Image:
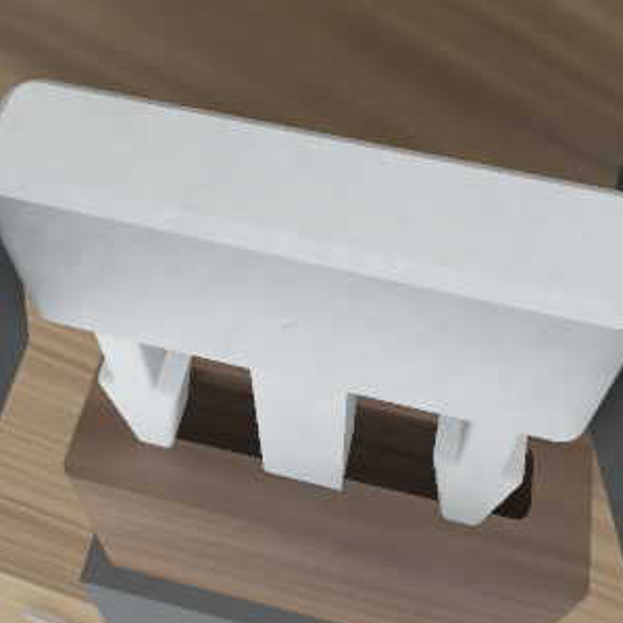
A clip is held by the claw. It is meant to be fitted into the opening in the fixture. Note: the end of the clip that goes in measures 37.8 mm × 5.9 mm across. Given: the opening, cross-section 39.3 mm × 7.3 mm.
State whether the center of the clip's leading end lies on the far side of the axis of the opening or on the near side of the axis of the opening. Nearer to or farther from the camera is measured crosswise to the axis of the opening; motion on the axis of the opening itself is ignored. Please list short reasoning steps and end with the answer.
Leading end at [309, 451], opening at [334, 436]
Gap along the axis ≈ 0.8 mm
Pushed straight in, it lands at [309, 453]
Its miss has a component of 20.4 px to the near side
Scale that way ≈ 10.46 px/mm
Offset = 20.4 / 10.46 = 2.0 mm
Answer: Near side
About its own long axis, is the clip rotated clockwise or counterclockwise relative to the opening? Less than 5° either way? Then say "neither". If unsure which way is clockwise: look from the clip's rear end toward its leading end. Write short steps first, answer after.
Across its leading end, its midline runs from [145, 410] to [483, 494]
Matched to the opening, that would run from [143, 414] to [484, 490]
So it's rolled about 1° clockwise
Answer: neither
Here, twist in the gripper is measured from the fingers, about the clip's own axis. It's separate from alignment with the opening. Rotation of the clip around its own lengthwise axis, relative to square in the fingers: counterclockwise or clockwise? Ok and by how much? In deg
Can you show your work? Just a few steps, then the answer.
Across its leading end, its midline runs from [145, 410] to [483, 494]
Square in the fingers, that would run from [137, 442] to [484, 460]
So it's rolled about 11° clockwise
Answer: Clockwise, 11°
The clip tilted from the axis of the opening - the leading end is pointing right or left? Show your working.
Leading end at [309, 451]
50 mm back along its center line: [303, 187]
If it were straight, that would be at [333, 185]
The difference has a component of 29.6 px left
At about 16.55 px/mm, that's 29.6 / 16.55 = 1.8 mm
Its rear end leans asin(1.8 / 50) = 2° that way, so its leading end points right
Answer: Right
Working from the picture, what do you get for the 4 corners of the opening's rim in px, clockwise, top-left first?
[156, 358], [534, 445], [529, 523], [134, 428]
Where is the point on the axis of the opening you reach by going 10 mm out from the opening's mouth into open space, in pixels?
[339, 400]
